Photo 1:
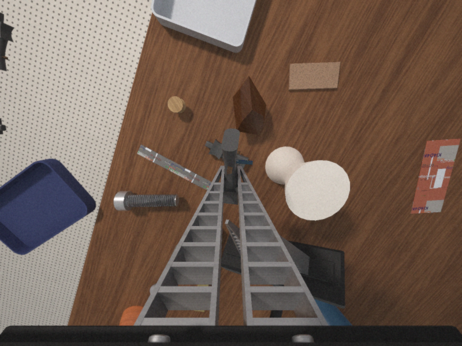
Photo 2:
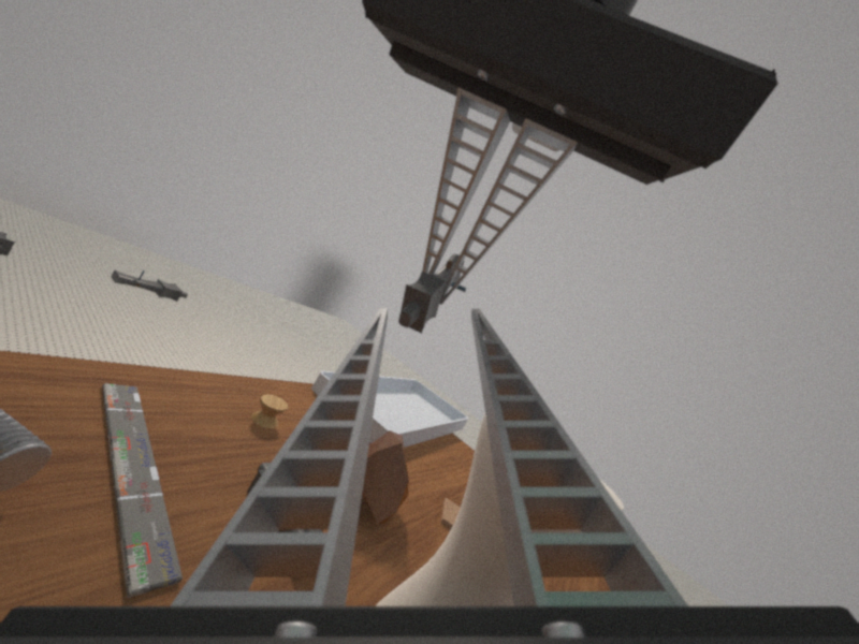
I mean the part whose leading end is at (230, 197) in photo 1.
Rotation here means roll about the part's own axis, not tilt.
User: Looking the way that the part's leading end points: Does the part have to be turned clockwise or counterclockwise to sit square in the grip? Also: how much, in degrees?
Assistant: Counterclockwise, 7°
